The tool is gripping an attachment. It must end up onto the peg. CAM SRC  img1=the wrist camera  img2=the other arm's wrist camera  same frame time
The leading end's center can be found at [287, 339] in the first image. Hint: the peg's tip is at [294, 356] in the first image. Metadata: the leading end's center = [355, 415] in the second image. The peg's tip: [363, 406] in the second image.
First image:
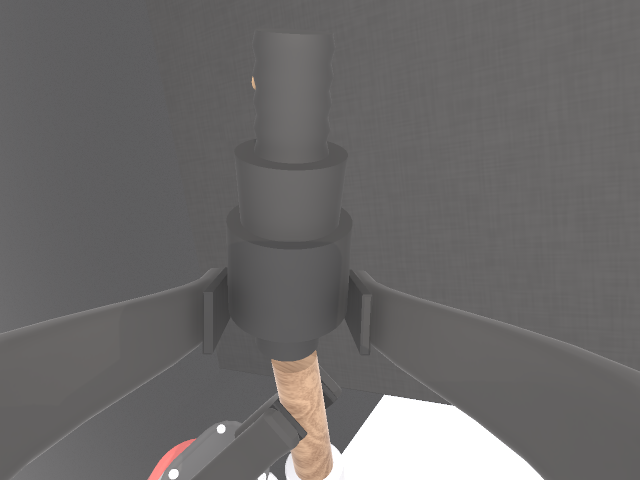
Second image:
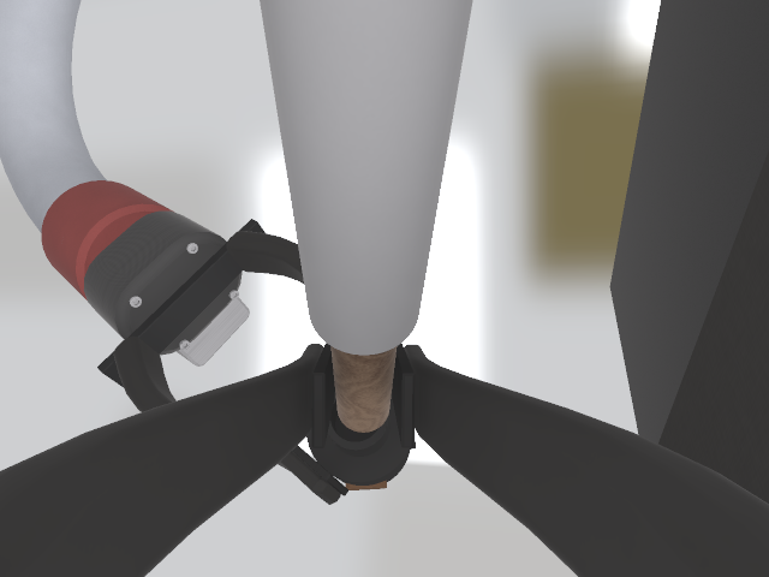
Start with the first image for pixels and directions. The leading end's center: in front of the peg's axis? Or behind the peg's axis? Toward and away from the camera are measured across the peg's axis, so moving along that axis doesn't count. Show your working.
The first image: leading end at [287, 339], peg at [294, 356]
The second image: leading end at [355, 415], peg at [363, 406]
Let g be the gap along the axis, d the offset away from the first image's camera, and s the offset to the right in the first image
s ≈ -1.1 mm
In the first image it looks 5.5 mm out along the axis: 0.76 g + 0.65 d = 5.5
In the second image it looks -2.3 mm across the axis (right is positive): 0.68 d + 0.73 s = -2.3
Solving: g = 9.1 mm, d = -2.2 mm
=> In front
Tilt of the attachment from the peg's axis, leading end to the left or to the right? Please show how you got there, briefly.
Leading end at [287, 339]
50 mm back along its center line: [290, 193]
If it were straight, that would be at [259, 192]
The difference has a component of 29.9 px to the right
At about 3.78 px/mm, that's 29.9 / 3.78 = 7.9 mm
Its rear end leans asin(7.9 / 50) = 9° that way, so its leading end points to the left
=> Left
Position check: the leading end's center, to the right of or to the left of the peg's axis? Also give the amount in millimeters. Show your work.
Leading end at [287, 339], peg at [294, 356]
Gap along the axis ≈ 9.0 mm
Pushed straight on, it lands at [291, 361]
Its miss has a component of 3.4 px to the left
Scale that way ≈ 3.06 px/mm
Offset = 3.4 / 3.06 = 1.1 mm
=> 1.1 mm left
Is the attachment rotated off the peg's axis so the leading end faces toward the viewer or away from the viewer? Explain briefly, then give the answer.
If it were straight, the attachment would be seen about 52° from end-on
It's seen about 49° from end-on
Its rear end leans 52 - 49 = 3° toward the viewer, so its leading end points away from the viewer
=> Away
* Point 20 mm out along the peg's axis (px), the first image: [285, 306]
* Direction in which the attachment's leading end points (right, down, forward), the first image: [-0.05, 0.88, 0.48]
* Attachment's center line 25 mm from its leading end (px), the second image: [362, 431]
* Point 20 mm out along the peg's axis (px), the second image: [363, 430]
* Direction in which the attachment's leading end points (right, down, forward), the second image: [-0.05, -0.43, -0.90]
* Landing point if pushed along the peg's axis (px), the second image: [355, 404]
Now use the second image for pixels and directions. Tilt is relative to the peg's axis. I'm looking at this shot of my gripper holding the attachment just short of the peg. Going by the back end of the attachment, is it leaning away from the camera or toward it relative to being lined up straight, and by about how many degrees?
Away from the camera, 9°
